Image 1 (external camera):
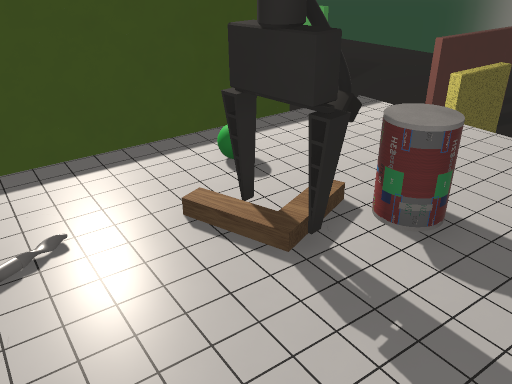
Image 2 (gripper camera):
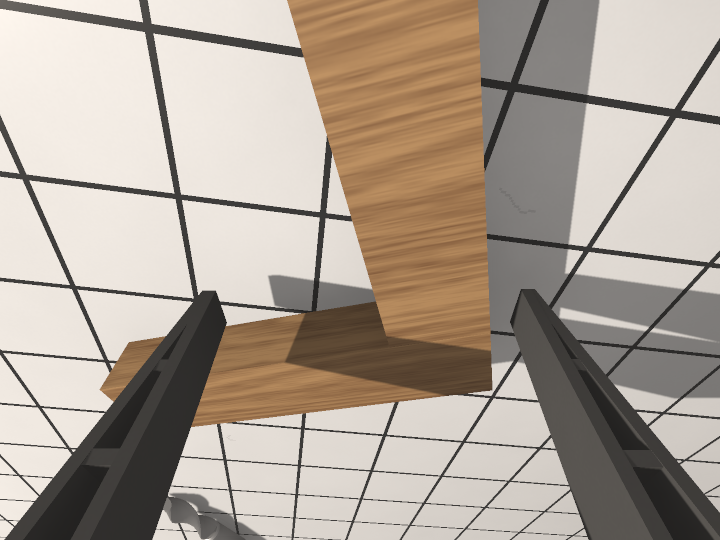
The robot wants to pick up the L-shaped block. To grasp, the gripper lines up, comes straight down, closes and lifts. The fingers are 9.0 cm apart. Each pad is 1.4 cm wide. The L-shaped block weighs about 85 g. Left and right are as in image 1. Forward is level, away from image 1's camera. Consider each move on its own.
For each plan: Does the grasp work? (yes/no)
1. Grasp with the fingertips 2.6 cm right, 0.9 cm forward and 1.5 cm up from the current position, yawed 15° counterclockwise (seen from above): no
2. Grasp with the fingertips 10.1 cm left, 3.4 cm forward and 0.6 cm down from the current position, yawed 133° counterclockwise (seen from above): no
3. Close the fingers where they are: yes
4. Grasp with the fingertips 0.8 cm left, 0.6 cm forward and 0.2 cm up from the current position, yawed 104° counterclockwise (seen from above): yes
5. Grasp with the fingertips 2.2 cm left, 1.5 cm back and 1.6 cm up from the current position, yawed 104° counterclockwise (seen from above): no
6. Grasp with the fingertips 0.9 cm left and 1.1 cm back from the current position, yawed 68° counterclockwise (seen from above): no
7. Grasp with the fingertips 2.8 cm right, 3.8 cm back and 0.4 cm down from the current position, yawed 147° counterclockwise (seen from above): no
